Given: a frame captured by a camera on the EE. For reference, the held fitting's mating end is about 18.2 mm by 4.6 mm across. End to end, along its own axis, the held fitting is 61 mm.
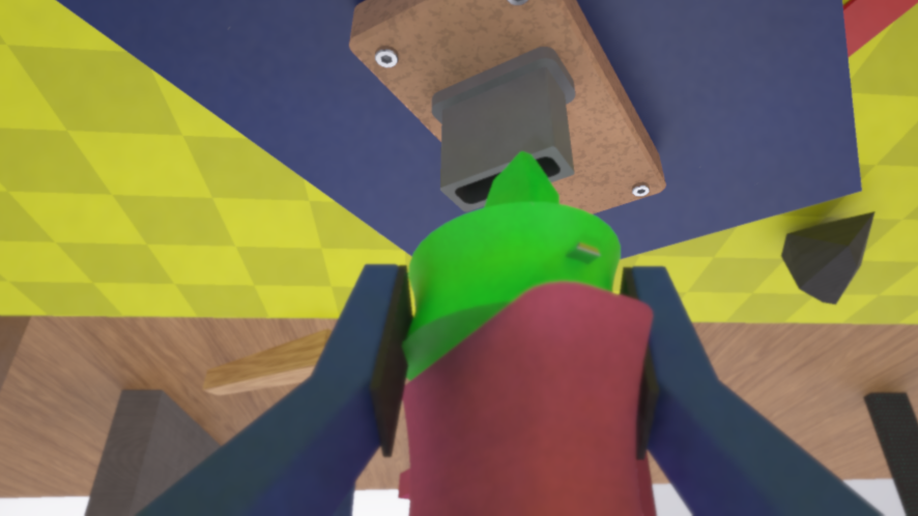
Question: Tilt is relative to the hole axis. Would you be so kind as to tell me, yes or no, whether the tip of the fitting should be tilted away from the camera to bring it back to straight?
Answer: No
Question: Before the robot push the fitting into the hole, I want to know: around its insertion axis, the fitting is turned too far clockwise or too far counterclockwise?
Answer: Too far counterclockwise
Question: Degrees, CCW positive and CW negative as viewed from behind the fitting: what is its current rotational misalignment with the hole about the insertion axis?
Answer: 31°
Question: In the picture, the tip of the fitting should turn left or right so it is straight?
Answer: left
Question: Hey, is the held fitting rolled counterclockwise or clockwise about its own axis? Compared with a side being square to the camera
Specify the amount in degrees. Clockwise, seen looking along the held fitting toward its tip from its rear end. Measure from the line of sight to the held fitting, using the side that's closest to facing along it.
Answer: 31 deg clockwise
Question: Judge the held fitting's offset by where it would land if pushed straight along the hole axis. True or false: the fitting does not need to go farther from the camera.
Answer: False
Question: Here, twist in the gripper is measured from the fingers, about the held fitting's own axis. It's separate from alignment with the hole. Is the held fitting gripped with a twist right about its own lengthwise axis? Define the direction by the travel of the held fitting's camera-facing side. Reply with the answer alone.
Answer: yes
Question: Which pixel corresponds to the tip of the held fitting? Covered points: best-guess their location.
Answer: [512, 169]
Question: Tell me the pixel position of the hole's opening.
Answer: [506, 181]
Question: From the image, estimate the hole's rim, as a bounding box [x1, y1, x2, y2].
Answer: [450, 153, 564, 206]
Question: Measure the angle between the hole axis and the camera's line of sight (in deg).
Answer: 53
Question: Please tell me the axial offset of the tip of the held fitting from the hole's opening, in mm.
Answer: 8
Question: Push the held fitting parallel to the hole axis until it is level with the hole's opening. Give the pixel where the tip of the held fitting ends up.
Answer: [510, 128]
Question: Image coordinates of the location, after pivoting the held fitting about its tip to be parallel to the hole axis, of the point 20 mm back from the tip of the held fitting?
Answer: [519, 289]
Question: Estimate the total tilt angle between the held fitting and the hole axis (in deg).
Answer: 4
